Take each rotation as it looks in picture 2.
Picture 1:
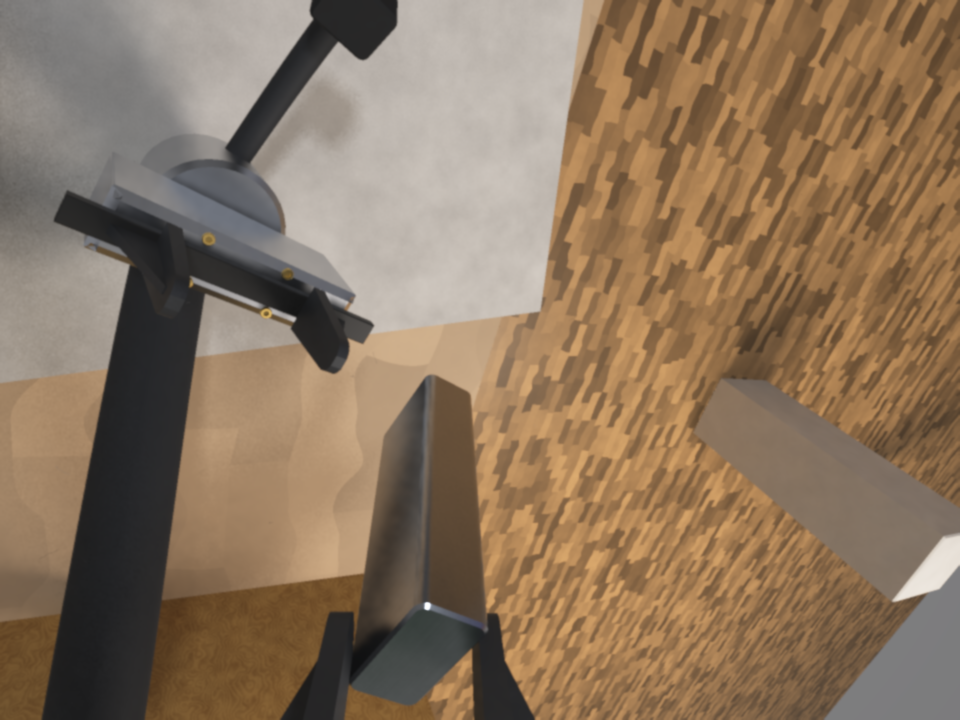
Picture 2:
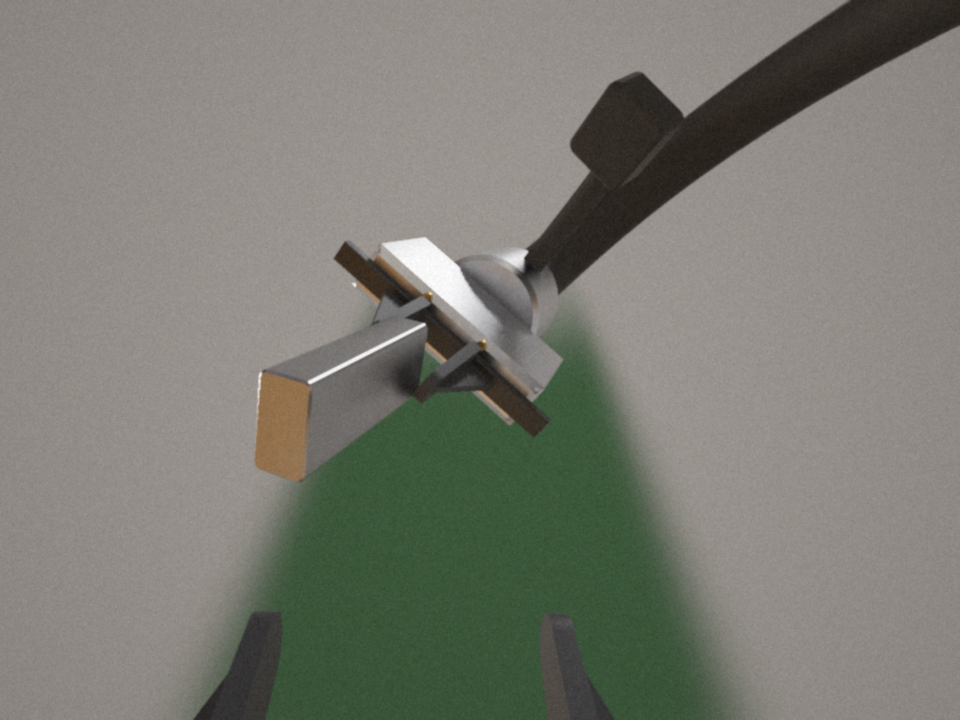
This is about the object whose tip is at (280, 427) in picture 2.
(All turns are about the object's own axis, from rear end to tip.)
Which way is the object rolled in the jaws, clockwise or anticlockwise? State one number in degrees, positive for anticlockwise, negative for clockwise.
28
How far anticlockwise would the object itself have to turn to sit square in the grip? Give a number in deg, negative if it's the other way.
-28
